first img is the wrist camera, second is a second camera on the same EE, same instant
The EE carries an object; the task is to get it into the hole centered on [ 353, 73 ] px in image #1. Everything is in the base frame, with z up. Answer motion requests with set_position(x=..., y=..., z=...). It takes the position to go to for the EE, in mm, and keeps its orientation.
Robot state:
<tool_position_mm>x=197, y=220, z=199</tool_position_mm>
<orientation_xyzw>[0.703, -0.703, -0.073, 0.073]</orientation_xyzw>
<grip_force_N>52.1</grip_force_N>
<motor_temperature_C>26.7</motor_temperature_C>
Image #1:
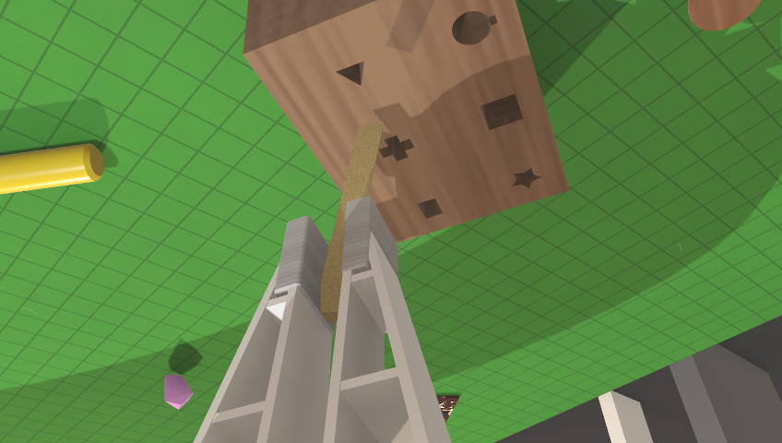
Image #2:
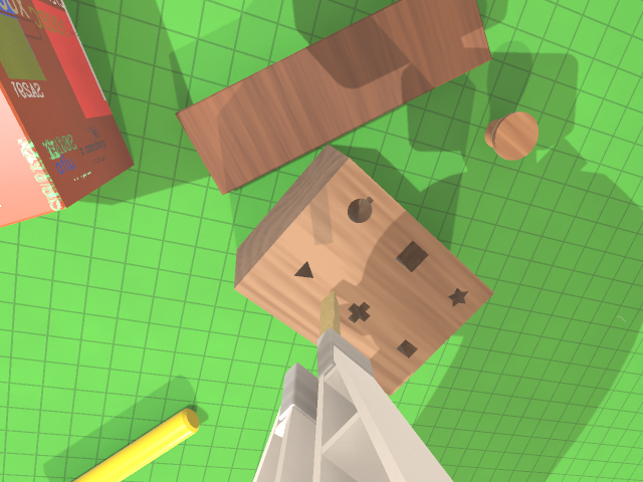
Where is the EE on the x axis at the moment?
197 mm
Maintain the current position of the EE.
set_position(x=197, y=220, z=199)
